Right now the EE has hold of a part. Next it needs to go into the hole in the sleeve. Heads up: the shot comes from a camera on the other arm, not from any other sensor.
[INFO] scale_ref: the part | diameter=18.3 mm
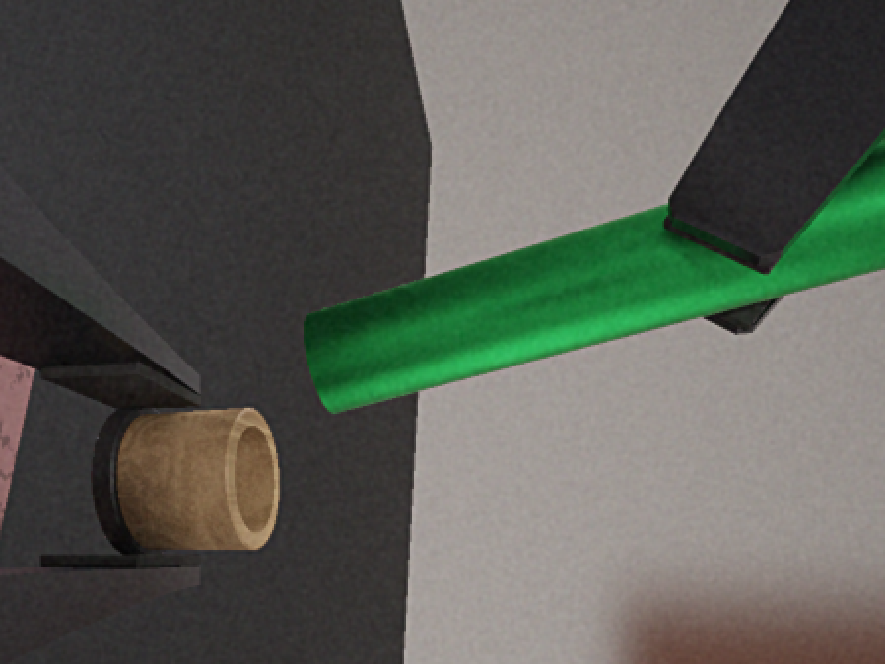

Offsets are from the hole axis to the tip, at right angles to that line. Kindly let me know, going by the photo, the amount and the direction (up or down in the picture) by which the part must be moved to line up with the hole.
Down, 20.1 mm
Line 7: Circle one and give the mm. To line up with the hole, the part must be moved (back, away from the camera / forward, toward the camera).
Forward, toward the camera, 7.0 mm
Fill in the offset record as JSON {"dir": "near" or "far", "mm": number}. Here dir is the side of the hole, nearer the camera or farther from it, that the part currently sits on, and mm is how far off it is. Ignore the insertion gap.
{"dir": "far", "mm": 7.0}
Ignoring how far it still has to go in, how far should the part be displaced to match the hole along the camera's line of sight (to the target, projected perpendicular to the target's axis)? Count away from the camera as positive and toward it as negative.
-7.0 mm
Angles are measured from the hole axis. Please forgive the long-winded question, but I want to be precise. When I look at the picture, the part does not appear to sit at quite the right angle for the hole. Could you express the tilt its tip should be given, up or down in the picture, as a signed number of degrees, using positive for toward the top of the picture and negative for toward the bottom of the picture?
+11°
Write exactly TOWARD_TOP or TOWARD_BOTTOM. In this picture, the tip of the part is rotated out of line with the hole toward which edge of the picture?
TOWARD_BOTTOM
